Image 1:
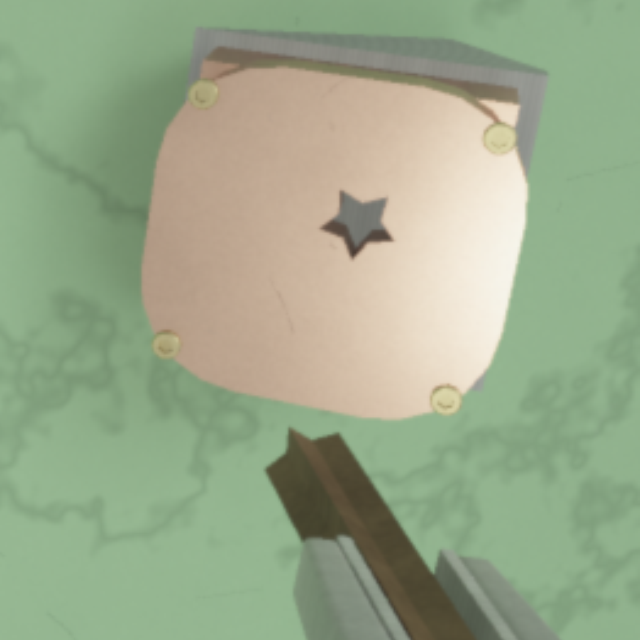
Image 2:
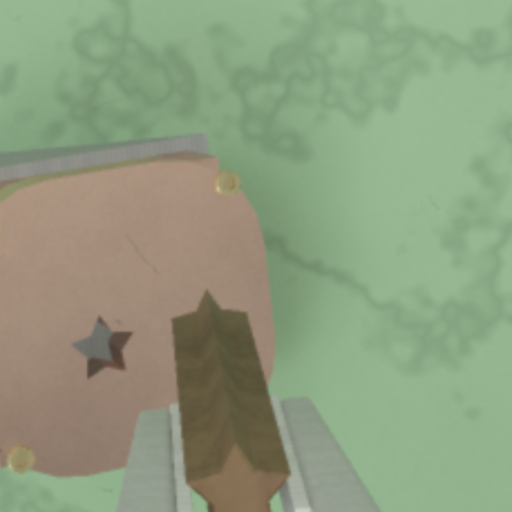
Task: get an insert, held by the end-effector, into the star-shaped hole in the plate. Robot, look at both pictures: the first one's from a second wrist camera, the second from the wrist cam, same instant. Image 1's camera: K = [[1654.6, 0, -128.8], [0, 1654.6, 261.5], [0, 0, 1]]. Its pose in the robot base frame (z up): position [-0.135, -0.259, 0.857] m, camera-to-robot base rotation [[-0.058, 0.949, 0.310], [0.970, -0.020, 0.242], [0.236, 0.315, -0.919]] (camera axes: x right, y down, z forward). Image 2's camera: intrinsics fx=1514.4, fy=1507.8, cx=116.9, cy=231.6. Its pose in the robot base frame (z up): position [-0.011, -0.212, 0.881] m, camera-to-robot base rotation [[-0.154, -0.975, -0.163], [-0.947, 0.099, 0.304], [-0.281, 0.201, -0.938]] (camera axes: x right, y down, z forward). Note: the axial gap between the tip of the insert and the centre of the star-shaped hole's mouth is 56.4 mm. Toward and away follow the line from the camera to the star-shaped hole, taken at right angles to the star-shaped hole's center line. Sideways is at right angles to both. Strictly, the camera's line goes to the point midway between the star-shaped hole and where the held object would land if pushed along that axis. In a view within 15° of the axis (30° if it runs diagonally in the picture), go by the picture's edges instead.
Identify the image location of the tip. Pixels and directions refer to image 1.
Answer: (306, 460)
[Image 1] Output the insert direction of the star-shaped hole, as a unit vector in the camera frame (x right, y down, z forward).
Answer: [0.34, -0.26, 0.90]
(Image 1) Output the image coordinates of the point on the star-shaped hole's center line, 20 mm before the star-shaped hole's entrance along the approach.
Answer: (347, 259)
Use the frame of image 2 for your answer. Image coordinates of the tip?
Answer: (209, 326)
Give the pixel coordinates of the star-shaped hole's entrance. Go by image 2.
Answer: (103, 348)
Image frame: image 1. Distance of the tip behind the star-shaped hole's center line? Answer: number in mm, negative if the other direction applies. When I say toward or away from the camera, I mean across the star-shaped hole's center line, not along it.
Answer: 14.7
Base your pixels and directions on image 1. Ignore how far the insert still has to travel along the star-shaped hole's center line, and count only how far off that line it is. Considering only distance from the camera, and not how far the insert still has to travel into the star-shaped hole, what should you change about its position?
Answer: Move it closer to the camera
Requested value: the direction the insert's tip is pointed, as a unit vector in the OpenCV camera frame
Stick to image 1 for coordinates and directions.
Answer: [0.03, -0.27, 0.96]
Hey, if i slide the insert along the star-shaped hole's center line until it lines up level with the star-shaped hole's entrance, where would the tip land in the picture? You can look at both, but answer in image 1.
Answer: (345, 320)
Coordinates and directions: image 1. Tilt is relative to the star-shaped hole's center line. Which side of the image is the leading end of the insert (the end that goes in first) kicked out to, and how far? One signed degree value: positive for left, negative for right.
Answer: 18°
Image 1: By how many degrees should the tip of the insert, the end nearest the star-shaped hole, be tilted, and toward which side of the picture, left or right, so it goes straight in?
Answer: 18° to the right
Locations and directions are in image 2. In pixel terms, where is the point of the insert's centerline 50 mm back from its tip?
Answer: (234, 466)
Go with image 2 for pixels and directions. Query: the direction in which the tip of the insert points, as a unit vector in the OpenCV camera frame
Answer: [0.01, -0.21, 0.98]
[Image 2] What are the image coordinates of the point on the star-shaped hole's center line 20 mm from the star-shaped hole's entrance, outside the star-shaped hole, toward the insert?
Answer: (141, 374)
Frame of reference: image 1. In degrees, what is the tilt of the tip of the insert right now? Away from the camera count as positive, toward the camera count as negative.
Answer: +4°
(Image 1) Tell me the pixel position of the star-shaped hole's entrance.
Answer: (358, 223)
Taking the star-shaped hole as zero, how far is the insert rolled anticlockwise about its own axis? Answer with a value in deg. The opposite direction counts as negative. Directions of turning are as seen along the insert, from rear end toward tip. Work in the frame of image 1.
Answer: -2
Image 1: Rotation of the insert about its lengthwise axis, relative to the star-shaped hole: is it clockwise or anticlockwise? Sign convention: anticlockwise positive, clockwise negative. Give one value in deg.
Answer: -2
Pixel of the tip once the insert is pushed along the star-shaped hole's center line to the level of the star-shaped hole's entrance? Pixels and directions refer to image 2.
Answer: (88, 261)
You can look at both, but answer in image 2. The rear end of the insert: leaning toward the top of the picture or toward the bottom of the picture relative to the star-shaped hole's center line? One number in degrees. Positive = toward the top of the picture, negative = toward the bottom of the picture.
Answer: -13
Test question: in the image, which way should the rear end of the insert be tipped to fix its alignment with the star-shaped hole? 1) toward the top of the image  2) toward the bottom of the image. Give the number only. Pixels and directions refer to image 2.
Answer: 1
